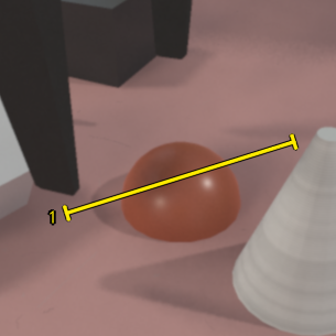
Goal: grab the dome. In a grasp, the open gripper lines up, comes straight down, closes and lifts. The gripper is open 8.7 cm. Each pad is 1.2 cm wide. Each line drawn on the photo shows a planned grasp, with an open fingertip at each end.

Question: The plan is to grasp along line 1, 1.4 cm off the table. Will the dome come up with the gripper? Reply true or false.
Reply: false
